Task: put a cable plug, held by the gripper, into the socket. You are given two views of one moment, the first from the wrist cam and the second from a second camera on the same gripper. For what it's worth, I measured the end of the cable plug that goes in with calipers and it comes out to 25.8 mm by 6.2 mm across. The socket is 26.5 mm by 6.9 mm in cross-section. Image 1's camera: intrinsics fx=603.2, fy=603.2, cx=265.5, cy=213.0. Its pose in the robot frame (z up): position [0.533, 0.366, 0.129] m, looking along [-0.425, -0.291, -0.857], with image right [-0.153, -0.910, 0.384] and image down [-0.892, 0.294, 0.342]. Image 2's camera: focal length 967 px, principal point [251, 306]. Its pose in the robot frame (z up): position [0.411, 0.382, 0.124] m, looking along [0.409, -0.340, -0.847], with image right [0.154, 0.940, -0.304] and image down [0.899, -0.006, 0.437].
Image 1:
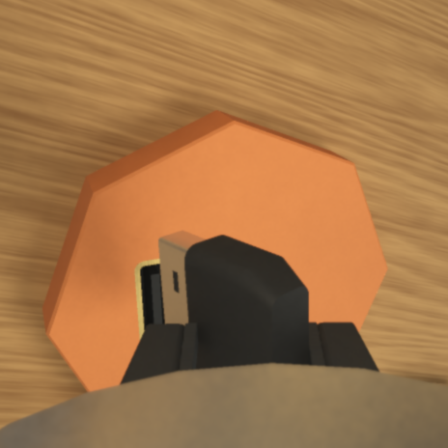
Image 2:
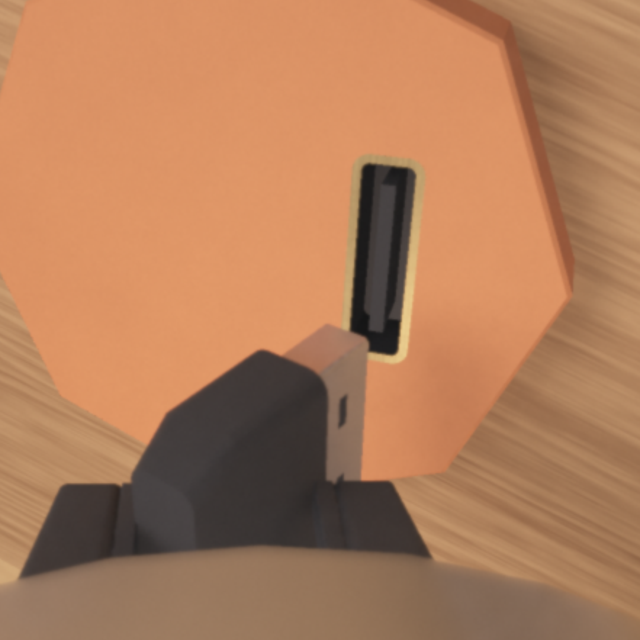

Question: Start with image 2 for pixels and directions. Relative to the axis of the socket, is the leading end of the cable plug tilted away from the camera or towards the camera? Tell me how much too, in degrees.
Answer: Towards, 10°
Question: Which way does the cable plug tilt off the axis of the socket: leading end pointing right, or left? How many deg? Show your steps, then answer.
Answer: Leading end at [343, 420]
20 mm back along its center line: [237, 510]
If it were straight, that would be at [299, 524]
The difference has a component of 63.4 px left
At about 9.58 px/mm, that's 63.4 / 9.58 = 6.6 mm
Its back end leans asin(6.6 / 20) = 19° that way, so its leading end points right
So: Right, 19°
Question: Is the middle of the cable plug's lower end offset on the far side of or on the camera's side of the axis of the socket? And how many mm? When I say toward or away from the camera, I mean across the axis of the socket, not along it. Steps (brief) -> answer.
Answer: Image 2: leading end at [343, 420], socket at [380, 263]
Image 1: leading end at [175, 295], socket at [158, 317]
Let g be the gap along the axis, d the offset away from image 2's camera, and s the offset to the right in image 2
s ≈ 3.6 mm
In image 2 it looks 19.0 mm out along the axis: 0.44 g + 0.9 d - 0.03 s = 19.0
In image 1 it looks -2.2 mm out along the axis: 0.54 g - 0.69 d - 0.48 s = -2.2
Solving: g = 16.2 mm, d = 13.3 mm
So: Far side, 13.3 mm
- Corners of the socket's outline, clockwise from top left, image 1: [139, 266], [170, 261], [176, 363], [146, 370]
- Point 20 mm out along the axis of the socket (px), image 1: [182, 367]
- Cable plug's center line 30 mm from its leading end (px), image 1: [287, 355]
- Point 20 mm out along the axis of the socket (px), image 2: [346, 335]
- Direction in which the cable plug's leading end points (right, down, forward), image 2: [0.63, -0.40, 0.67]
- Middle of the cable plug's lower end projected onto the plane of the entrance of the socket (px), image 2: [370, 355]
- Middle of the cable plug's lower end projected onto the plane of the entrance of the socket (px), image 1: [156, 261]
